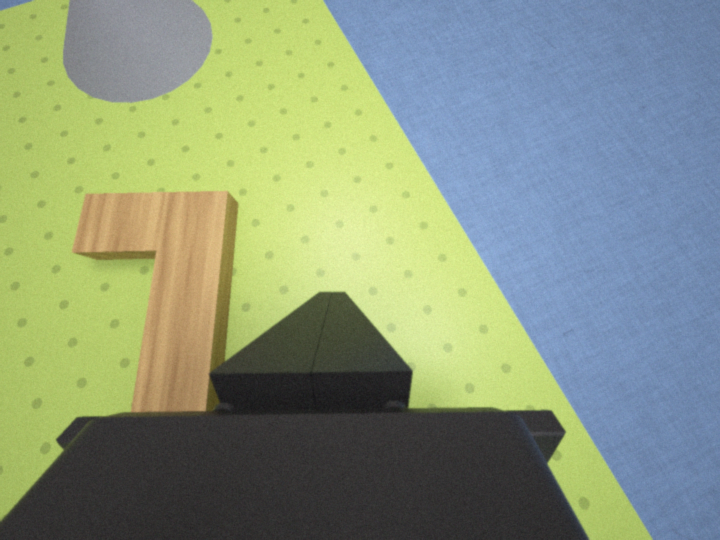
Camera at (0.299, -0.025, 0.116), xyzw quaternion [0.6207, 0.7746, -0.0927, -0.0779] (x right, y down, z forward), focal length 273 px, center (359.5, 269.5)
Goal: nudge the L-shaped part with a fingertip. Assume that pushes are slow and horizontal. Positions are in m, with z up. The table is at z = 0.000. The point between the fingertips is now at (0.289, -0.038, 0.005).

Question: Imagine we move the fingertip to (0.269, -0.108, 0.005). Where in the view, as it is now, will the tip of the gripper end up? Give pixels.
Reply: (187, 225)

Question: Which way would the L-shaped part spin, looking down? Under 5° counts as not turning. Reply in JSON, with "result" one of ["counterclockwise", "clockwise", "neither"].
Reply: {"result": "counterclockwise"}

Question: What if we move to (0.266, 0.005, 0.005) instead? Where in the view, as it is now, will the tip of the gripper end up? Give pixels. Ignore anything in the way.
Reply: (445, 273)

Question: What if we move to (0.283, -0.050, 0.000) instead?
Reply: (310, 287)
